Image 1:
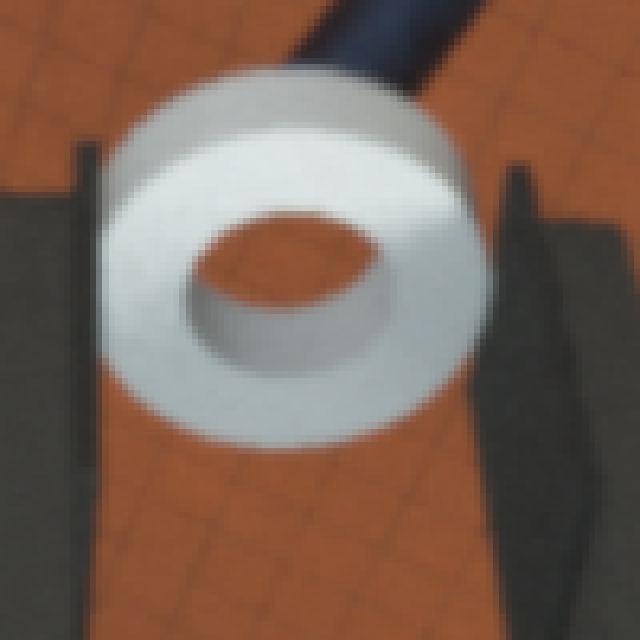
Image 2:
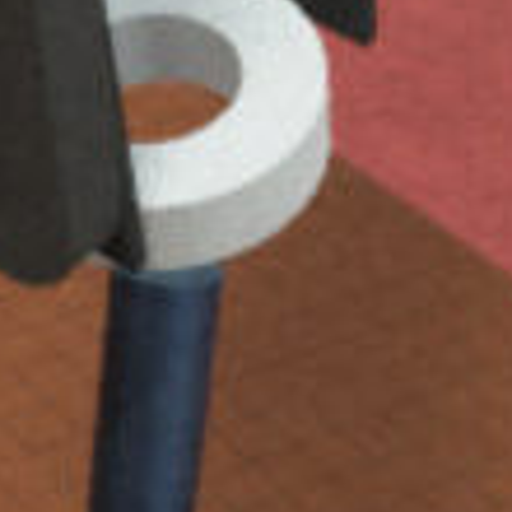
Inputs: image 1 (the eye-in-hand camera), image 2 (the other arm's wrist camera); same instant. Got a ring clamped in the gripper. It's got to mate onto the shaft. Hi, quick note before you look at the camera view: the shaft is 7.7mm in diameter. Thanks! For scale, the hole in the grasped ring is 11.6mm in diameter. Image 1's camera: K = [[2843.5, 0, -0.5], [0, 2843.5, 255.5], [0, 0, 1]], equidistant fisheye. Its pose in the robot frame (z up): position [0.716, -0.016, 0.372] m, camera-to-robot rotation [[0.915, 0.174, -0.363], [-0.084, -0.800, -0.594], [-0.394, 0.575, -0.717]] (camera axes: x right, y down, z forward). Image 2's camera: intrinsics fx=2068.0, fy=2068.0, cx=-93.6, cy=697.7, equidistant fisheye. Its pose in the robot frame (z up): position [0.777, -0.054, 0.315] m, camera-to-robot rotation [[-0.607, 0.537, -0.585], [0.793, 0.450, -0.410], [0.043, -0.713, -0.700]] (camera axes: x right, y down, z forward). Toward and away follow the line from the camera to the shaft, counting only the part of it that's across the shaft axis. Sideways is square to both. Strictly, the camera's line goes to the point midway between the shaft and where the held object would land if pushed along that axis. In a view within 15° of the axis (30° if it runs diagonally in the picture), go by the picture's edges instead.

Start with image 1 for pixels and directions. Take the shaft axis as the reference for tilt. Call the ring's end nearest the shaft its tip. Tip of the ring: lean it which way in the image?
Right
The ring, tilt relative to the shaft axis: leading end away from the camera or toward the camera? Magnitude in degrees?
Away, 23°
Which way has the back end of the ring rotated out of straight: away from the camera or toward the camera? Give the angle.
Toward the camera, 23°
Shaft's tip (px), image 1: (322, 118)
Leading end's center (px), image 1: (283, 228)
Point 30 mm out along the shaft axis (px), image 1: (53, 468)
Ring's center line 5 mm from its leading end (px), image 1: (288, 283)
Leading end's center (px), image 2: (160, 143)
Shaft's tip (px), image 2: (167, 265)
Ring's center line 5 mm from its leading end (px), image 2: (152, 89)
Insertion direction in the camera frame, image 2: [-0.05, 0.85, 0.53]
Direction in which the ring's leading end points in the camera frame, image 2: [0.19, 0.47, 0.86]
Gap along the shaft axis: 8.9 mm
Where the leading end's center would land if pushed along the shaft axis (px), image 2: (147, 273)
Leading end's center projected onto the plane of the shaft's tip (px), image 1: (356, 131)
